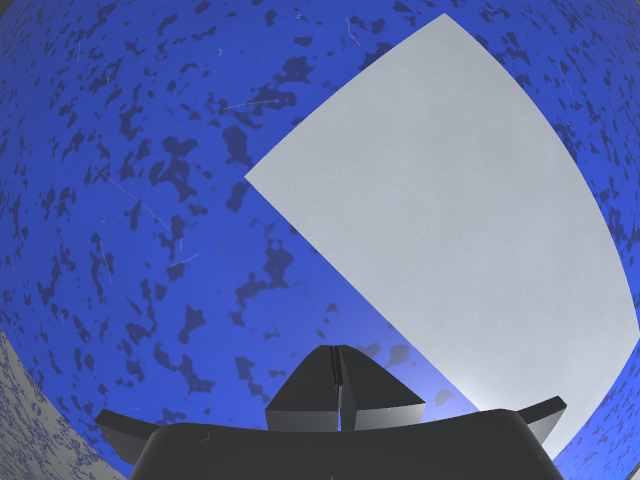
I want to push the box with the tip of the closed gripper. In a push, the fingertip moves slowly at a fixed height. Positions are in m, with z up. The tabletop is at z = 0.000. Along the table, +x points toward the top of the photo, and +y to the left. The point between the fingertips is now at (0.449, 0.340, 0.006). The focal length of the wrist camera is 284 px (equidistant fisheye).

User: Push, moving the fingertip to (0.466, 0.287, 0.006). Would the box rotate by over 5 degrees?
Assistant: No.
